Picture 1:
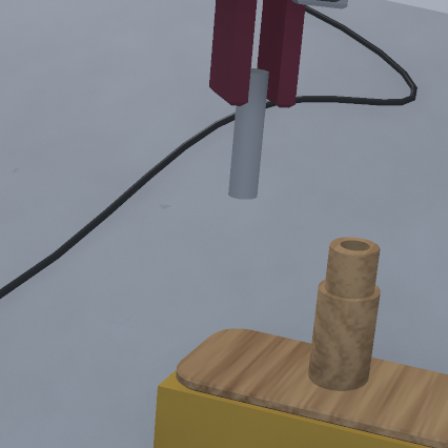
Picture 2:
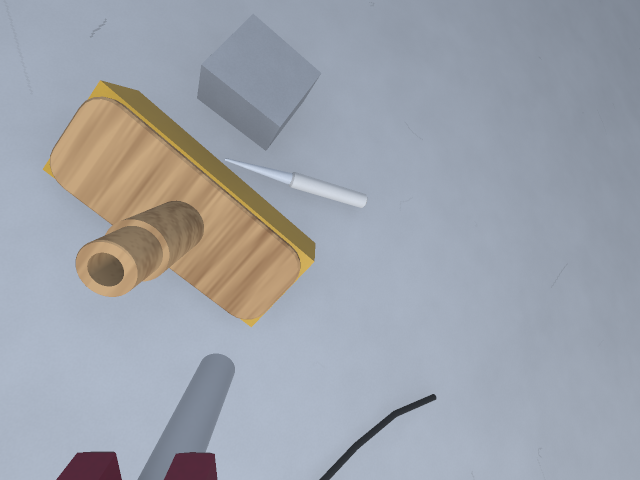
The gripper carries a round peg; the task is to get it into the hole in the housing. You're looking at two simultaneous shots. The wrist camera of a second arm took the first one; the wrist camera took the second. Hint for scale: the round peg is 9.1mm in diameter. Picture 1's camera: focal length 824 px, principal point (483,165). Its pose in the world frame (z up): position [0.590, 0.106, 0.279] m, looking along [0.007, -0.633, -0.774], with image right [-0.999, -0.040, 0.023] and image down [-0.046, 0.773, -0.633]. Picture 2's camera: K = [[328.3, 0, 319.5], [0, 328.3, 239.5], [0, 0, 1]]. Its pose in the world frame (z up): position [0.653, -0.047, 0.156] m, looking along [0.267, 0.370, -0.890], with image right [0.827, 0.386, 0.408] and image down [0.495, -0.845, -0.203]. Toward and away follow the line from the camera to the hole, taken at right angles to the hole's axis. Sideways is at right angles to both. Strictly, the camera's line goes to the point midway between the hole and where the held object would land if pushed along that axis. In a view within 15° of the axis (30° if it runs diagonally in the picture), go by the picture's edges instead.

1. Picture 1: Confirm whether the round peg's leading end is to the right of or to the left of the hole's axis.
Left
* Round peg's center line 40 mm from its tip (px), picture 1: (253,74)
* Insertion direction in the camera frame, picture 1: [-0.16, 0.96, 0.23]
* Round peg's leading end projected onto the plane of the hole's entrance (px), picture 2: (228,344)
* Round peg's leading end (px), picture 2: (217,368)
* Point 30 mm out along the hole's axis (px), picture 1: (366,157)
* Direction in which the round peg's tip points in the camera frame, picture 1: [-0.15, 0.96, 0.23]
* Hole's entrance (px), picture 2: (105,269)
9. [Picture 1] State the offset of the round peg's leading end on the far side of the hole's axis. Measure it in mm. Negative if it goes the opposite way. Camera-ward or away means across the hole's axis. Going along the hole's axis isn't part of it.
+10
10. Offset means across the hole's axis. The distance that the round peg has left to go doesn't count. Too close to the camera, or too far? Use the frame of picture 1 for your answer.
Too far.
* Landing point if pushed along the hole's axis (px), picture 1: (240,225)
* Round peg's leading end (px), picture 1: (242,195)
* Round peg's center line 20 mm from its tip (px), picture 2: (187,435)
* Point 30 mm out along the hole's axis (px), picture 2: (1,332)
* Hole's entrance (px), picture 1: (355,245)
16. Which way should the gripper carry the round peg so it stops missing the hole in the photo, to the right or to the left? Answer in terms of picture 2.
It should carry it to the left.
